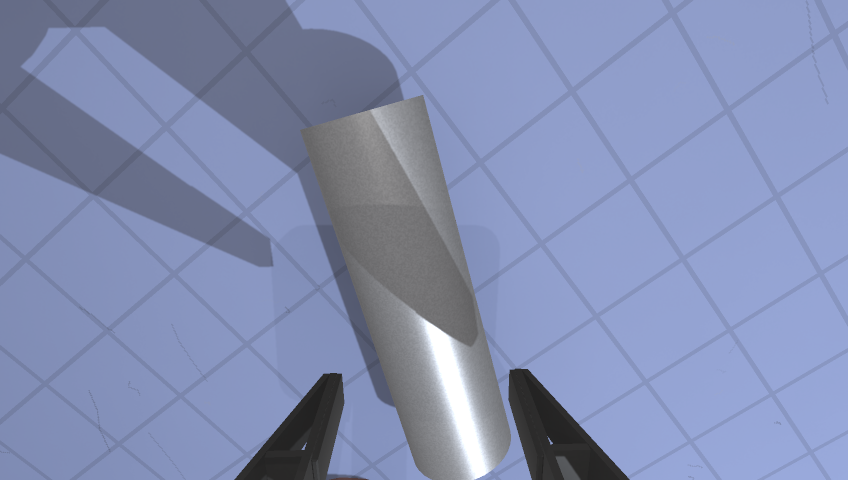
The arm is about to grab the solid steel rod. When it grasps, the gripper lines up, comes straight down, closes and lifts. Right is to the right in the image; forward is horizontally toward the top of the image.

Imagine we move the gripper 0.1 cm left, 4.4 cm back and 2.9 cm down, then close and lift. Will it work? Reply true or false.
false

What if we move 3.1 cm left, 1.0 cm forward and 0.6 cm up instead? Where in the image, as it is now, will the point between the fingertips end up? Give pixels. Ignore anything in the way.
[297, 364]

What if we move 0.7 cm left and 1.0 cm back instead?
[398, 417]

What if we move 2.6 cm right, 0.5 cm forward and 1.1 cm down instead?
[519, 347]
